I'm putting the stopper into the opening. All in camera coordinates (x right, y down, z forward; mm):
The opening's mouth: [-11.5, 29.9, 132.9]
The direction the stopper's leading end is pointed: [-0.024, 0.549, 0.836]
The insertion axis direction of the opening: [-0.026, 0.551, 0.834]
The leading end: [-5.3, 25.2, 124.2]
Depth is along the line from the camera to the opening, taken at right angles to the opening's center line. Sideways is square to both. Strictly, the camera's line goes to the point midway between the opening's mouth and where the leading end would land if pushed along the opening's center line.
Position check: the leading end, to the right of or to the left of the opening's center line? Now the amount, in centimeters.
right, 0.58 cm
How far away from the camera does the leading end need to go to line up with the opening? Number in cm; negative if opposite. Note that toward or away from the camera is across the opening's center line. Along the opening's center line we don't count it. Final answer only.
+0.15
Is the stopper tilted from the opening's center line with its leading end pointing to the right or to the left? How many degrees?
0°
